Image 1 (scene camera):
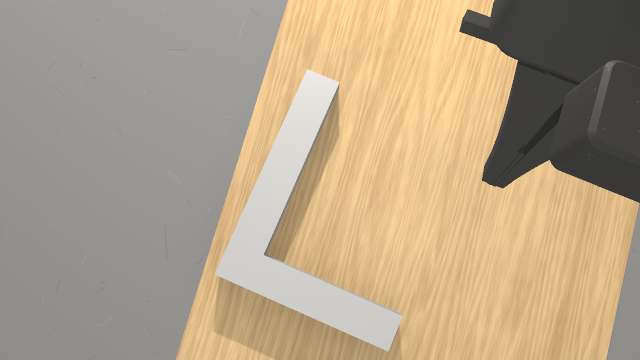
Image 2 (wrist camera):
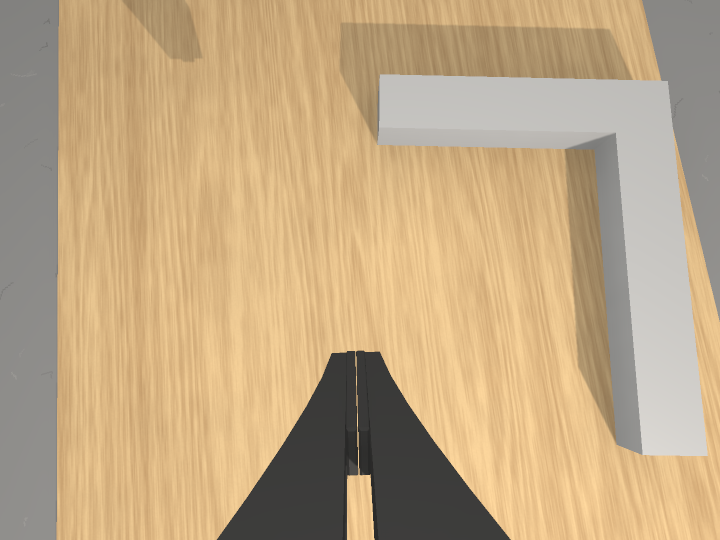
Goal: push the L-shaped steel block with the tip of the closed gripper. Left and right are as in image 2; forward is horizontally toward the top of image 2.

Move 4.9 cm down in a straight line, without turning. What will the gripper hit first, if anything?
Nothing
